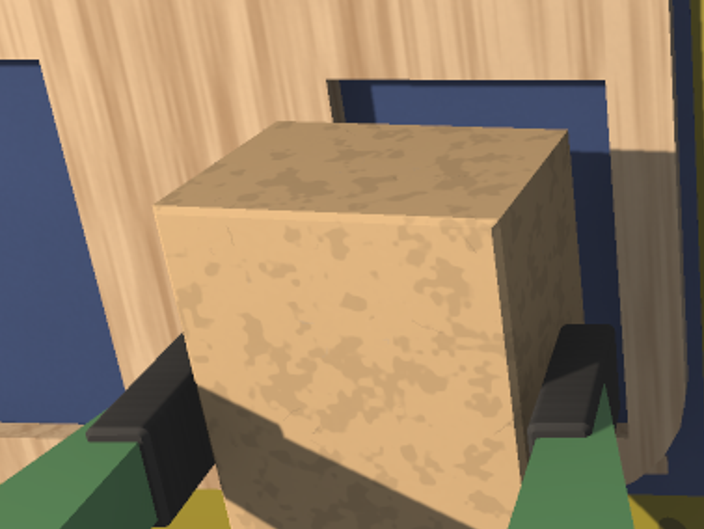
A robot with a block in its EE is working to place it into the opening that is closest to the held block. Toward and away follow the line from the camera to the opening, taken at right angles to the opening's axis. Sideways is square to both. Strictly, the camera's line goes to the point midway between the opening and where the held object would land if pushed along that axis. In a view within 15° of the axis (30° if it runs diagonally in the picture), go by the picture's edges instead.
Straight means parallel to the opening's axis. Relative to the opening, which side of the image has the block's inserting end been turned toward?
Right
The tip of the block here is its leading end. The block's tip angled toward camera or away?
toward
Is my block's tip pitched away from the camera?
No.
